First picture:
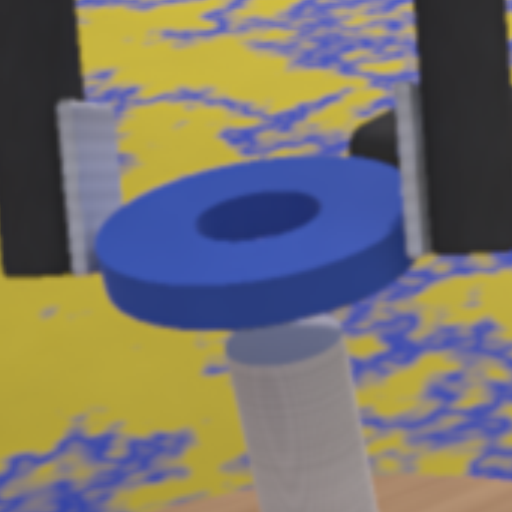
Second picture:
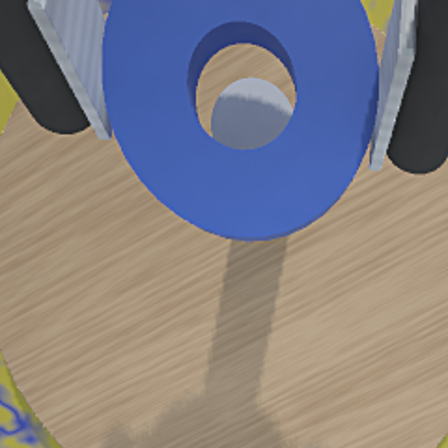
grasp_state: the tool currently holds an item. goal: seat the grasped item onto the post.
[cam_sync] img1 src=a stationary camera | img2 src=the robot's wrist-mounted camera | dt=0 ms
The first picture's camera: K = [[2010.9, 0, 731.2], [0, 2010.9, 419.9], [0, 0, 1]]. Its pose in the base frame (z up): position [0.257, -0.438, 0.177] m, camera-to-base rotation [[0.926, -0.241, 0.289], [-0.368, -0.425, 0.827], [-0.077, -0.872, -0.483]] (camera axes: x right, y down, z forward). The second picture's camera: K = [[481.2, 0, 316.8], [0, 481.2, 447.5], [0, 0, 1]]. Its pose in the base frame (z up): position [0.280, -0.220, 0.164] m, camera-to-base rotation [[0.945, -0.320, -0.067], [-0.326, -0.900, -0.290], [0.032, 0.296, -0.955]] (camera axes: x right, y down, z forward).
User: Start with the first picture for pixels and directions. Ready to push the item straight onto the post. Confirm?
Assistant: Yes. It's lined up and straight, so guide it straight on.
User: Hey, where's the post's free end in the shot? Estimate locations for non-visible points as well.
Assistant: [284, 339]
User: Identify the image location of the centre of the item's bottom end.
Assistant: [267, 261]
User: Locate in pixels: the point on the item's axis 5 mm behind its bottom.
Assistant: [260, 226]
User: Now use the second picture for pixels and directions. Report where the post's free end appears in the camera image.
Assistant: [253, 127]
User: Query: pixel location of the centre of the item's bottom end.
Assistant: [246, 104]
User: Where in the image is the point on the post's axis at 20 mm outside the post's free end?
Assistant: [240, 81]
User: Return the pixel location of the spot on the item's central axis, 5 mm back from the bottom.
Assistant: [243, 91]
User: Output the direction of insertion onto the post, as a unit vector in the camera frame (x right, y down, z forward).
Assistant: [-0.03, -0.30, 0.95]
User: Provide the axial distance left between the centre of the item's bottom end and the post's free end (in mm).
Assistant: 11.5 mm
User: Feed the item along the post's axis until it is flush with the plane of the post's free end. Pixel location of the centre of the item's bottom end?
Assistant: [253, 127]
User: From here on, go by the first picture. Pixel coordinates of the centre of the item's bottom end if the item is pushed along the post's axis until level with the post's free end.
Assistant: [283, 339]
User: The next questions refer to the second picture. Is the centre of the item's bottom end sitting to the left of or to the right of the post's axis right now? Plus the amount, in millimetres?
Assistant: left, 0.1 mm
